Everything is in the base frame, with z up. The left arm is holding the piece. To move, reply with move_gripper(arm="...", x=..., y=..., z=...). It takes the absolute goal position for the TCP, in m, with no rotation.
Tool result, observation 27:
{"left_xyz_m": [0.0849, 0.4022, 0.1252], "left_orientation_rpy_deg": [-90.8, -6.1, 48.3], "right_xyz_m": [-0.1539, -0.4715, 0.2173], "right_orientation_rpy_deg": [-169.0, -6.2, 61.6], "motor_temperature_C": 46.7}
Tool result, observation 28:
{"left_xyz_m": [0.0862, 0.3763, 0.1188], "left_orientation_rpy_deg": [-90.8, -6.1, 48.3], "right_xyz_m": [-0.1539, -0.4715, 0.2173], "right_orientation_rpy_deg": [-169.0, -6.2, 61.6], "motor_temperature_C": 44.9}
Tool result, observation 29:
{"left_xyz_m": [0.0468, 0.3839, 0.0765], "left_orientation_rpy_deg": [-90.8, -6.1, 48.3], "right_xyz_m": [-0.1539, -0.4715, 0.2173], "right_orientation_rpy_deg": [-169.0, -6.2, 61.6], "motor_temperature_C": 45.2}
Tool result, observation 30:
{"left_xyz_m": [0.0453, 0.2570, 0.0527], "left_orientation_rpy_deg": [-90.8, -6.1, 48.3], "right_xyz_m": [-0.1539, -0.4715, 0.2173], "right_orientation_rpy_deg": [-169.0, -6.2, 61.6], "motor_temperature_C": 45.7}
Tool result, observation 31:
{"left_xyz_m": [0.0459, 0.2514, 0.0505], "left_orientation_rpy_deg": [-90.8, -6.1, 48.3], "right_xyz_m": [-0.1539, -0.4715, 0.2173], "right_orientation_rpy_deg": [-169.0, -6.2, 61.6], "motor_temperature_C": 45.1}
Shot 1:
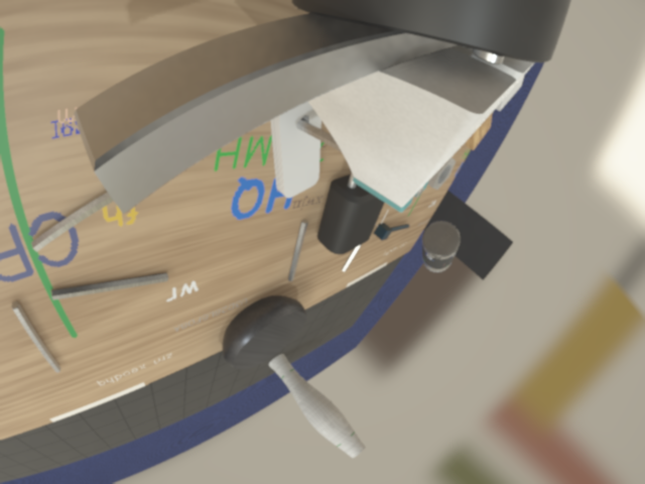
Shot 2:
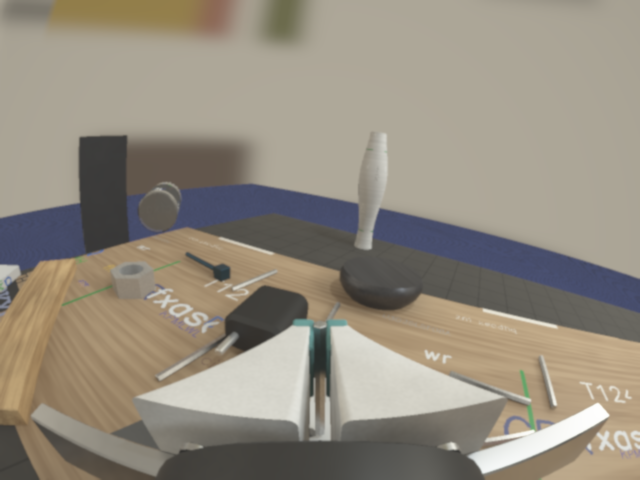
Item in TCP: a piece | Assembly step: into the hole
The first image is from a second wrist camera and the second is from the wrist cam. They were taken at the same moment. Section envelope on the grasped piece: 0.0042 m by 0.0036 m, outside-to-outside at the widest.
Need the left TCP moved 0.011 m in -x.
move_gripper(arm="left", x=0.0349, y=0.2514, z=0.0505)
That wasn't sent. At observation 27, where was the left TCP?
[0.0849, 0.4022, 0.1252]
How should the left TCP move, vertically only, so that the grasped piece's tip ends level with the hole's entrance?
move_gripper(arm="left", x=0.0459, y=0.2514, z=0.0491)
